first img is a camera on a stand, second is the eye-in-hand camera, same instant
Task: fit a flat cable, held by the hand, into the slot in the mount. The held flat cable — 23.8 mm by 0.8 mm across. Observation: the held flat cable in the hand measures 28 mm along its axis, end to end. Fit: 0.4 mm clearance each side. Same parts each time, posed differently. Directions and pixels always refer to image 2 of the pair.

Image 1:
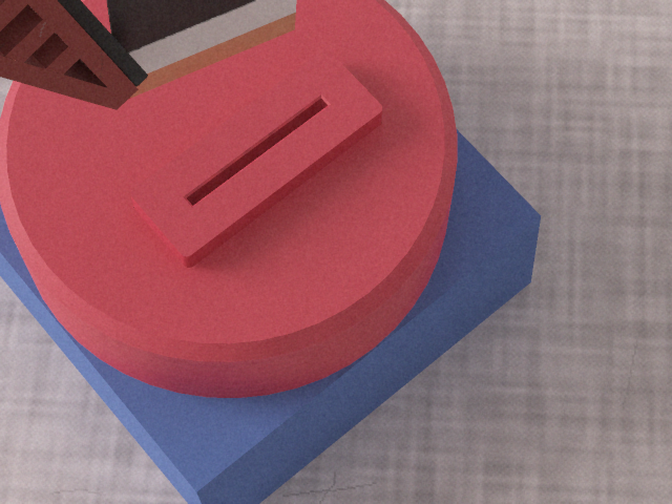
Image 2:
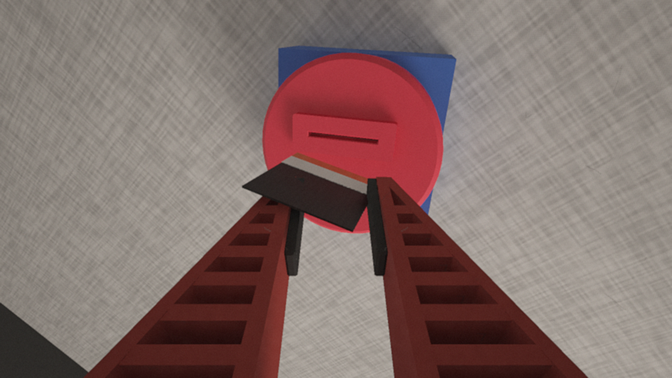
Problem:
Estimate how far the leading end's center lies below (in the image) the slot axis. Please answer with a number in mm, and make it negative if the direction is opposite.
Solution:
+2.4

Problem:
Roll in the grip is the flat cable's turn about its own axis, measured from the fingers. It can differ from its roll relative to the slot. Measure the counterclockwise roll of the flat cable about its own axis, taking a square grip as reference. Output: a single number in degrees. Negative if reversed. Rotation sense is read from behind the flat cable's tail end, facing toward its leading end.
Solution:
-16

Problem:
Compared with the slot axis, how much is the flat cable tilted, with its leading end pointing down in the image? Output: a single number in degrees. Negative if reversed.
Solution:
+1

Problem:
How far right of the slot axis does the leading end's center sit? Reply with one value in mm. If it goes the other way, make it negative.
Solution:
+4.5

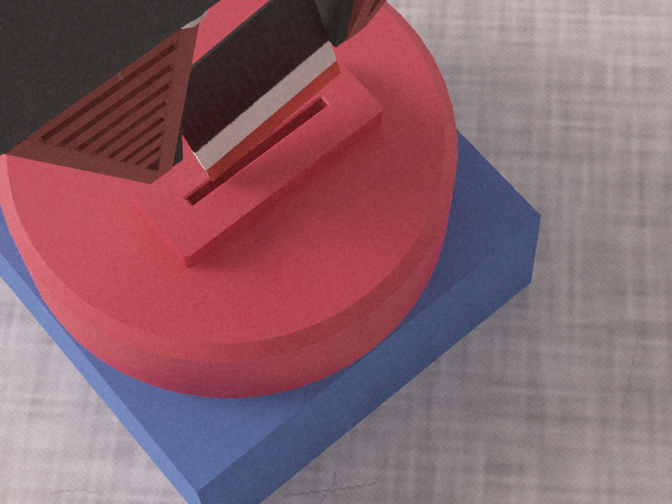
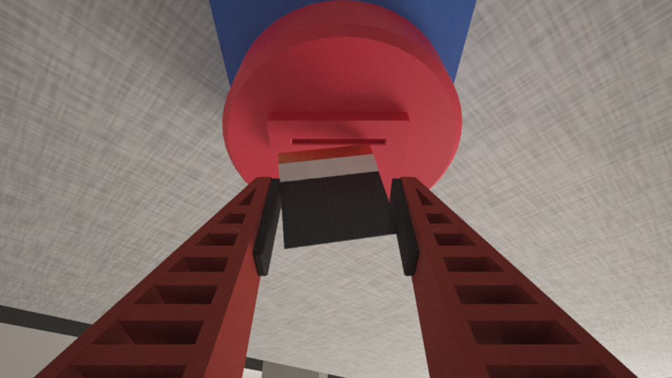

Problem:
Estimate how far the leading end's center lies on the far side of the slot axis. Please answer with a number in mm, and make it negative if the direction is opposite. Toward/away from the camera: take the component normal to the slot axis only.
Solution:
+0.5

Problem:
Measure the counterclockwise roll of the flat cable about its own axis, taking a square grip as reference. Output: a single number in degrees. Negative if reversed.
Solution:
0

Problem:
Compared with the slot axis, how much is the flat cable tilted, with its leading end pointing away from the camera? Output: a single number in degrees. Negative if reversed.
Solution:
-3

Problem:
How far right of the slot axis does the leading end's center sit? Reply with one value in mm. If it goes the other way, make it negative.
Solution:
-3.6

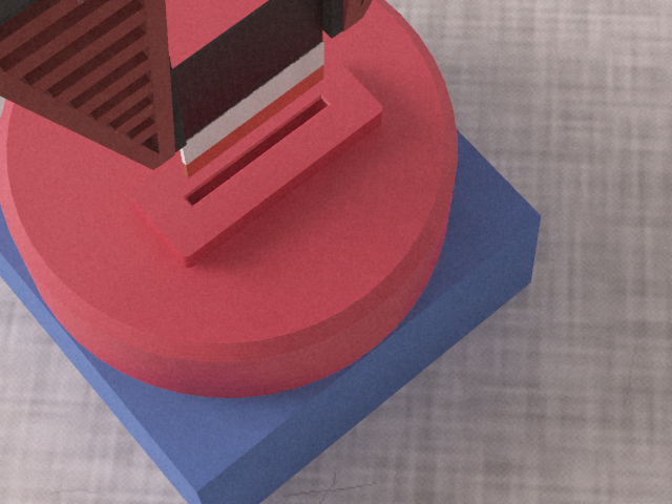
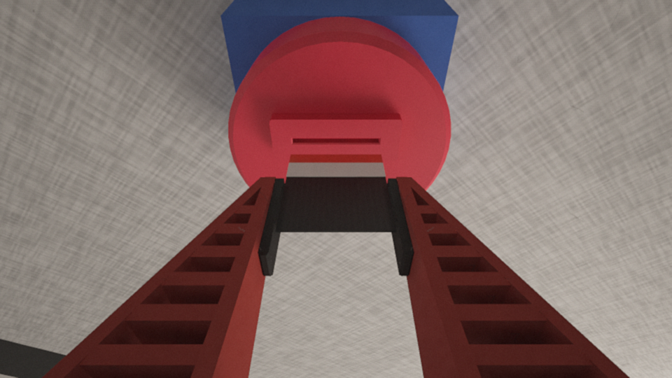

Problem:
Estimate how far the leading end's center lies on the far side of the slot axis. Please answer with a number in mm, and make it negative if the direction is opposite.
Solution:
0.0

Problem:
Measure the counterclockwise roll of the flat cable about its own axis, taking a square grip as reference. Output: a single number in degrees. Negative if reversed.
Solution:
0

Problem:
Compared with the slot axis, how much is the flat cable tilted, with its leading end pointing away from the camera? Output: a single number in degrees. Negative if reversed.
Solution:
0

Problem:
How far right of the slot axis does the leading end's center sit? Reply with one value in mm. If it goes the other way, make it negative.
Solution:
0.0
